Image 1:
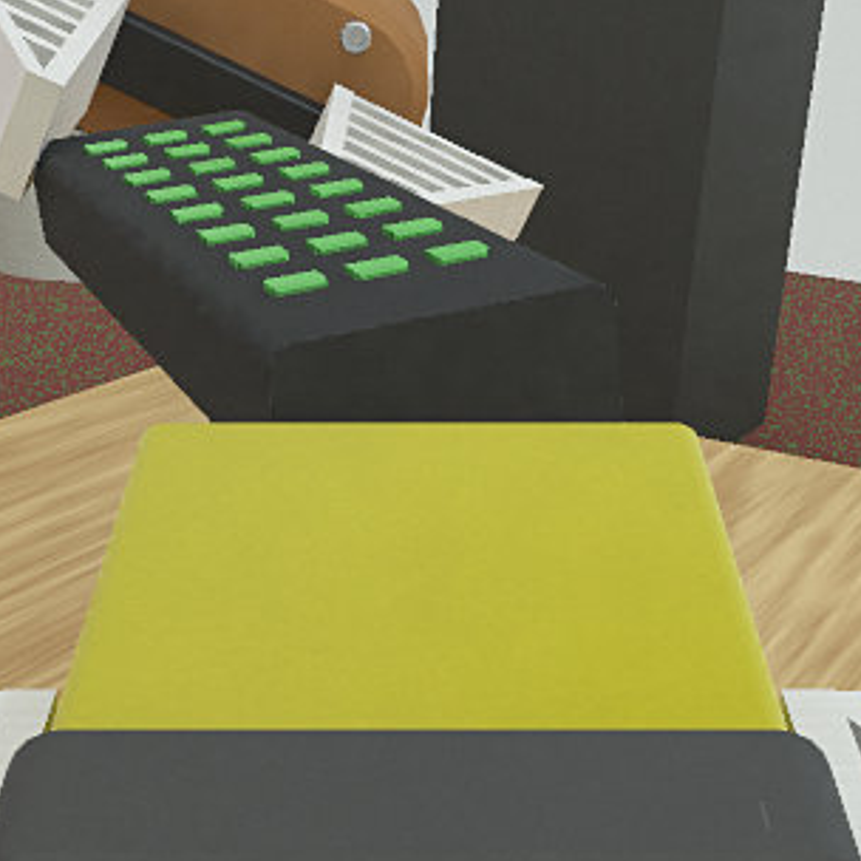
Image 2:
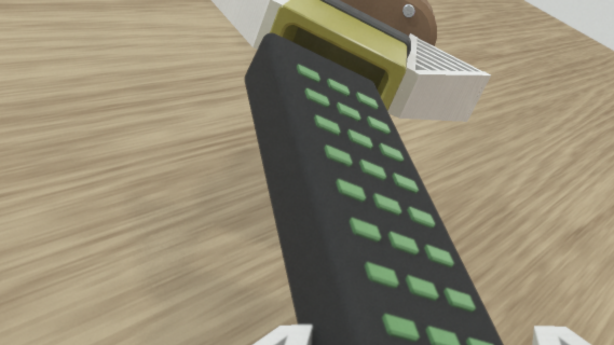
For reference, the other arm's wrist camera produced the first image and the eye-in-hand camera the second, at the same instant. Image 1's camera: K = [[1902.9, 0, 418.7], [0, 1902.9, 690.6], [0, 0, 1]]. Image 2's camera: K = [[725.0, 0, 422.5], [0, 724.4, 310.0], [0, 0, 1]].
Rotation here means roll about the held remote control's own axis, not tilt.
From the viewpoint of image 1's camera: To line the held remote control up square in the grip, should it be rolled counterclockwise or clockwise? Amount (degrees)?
33° clockwise
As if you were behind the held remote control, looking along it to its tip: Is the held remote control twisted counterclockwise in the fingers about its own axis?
no
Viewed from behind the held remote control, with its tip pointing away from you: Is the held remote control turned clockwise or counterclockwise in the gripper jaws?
clockwise
